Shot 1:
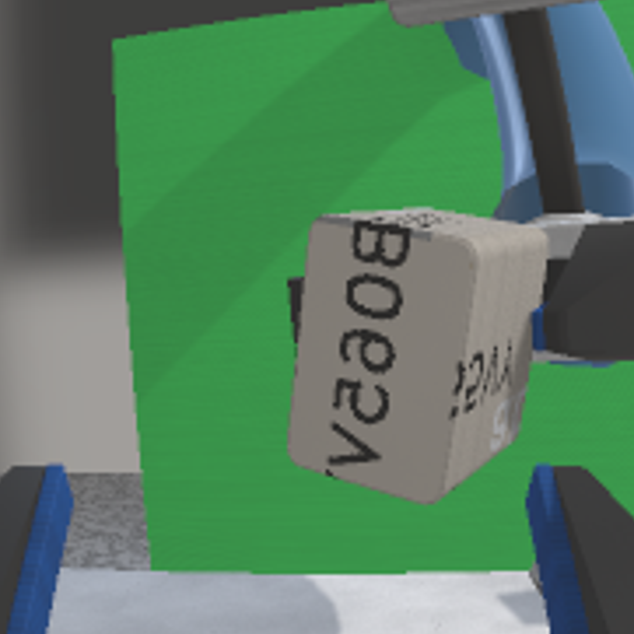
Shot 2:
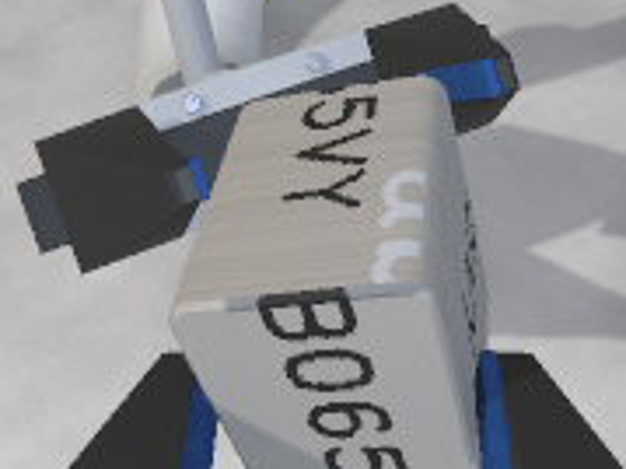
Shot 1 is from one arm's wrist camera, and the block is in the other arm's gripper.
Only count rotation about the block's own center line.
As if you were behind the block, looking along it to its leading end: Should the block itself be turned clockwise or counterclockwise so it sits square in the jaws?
clockwise
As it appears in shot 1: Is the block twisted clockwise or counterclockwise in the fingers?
clockwise
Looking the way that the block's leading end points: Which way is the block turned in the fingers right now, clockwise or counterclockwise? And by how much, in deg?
counterclockwise, 13.6°
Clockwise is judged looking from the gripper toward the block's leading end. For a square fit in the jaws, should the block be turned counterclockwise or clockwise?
clockwise
